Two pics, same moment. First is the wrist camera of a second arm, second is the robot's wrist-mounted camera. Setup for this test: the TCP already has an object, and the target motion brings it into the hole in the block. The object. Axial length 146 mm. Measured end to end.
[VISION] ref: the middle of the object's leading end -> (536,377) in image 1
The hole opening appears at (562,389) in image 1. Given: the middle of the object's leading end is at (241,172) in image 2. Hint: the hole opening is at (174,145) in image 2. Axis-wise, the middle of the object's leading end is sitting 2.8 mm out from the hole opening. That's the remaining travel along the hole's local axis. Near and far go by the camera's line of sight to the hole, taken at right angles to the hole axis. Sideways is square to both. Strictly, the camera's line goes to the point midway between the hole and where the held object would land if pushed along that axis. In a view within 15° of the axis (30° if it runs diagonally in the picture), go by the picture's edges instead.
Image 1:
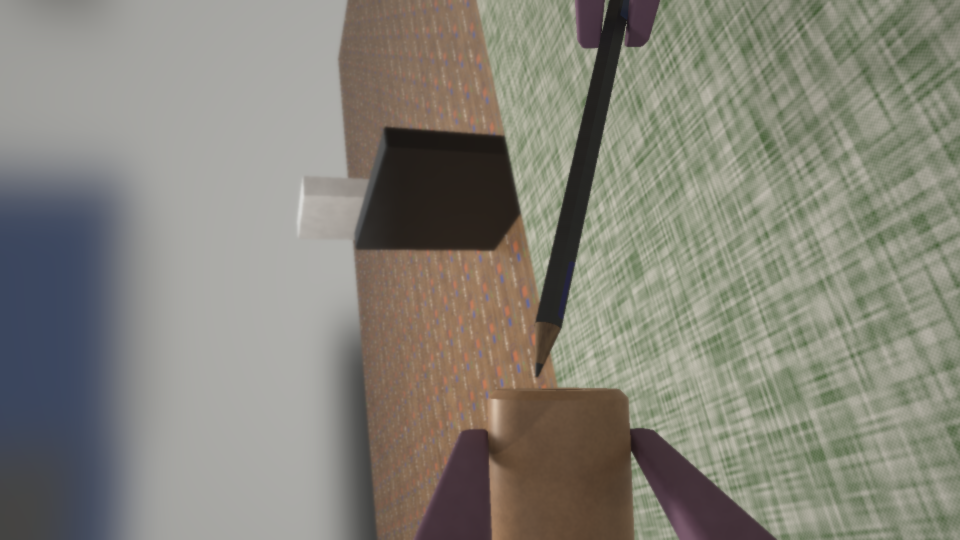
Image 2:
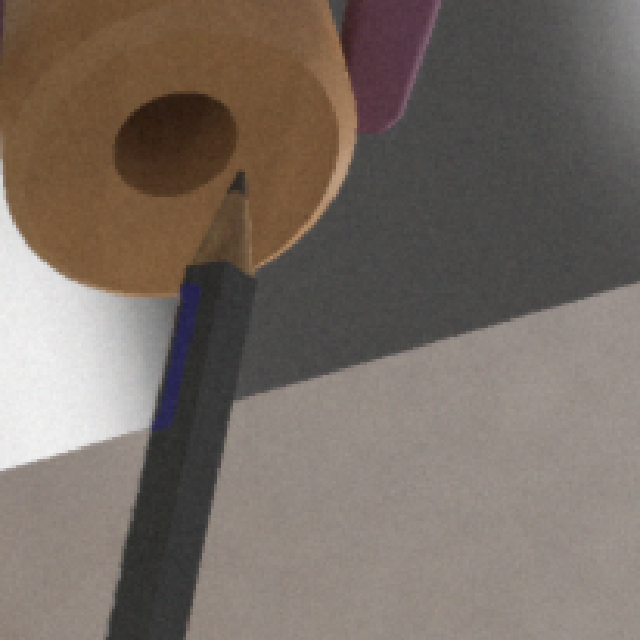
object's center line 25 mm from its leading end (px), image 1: (558,278)
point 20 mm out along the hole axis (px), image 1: (560,301)
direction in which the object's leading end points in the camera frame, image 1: [-0.25, 0.90, -0.37]
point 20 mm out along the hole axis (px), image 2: (203,296)
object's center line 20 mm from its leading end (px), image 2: (202,358)
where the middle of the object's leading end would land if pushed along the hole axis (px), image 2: (237,152)
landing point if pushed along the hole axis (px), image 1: (536,389)

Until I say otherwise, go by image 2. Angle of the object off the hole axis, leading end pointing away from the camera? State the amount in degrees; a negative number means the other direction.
-8.0

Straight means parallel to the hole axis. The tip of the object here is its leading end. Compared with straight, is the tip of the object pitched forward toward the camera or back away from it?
The tip is pitched forward toward the camera.

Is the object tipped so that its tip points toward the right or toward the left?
Its tip points toward the right.

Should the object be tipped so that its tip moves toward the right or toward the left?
Its tip should move toward the left.

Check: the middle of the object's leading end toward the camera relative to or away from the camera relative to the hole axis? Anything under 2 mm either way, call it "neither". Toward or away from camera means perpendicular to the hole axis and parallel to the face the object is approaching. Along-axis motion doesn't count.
away
